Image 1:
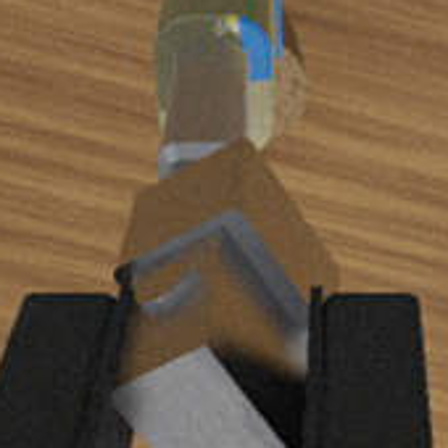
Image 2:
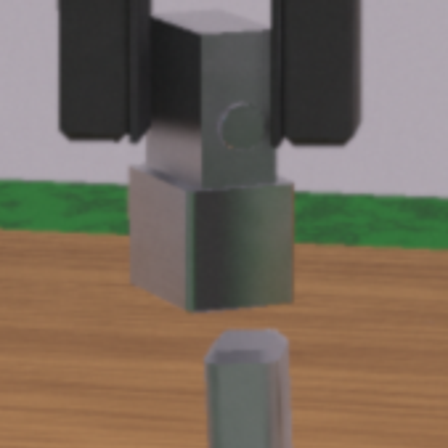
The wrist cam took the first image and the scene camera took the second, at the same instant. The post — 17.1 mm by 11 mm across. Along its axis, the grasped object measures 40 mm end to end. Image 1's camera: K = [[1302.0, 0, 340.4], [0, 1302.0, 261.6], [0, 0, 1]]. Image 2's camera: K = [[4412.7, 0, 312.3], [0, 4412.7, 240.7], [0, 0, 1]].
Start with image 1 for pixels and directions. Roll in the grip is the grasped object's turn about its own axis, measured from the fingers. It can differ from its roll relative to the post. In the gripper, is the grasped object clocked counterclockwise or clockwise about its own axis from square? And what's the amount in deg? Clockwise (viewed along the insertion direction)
Counterclockwise, 30°

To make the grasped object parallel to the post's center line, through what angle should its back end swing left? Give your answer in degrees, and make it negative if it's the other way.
-2

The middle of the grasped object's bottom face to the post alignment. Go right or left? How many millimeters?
Left, 4.9 mm

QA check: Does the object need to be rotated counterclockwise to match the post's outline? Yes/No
No

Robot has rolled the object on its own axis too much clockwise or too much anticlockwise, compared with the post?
anticlockwise
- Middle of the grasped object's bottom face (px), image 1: (239, 235)
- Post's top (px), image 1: (202, 207)
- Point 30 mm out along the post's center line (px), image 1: (189, 342)
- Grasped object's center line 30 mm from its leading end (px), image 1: (220, 380)
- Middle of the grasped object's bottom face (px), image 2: (210, 293)
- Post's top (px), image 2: (245, 339)
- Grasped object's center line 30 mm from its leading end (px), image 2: (210, 89)
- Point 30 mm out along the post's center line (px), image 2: (237, 136)
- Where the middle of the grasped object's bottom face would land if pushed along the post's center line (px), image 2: (212, 340)
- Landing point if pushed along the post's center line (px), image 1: (240, 208)
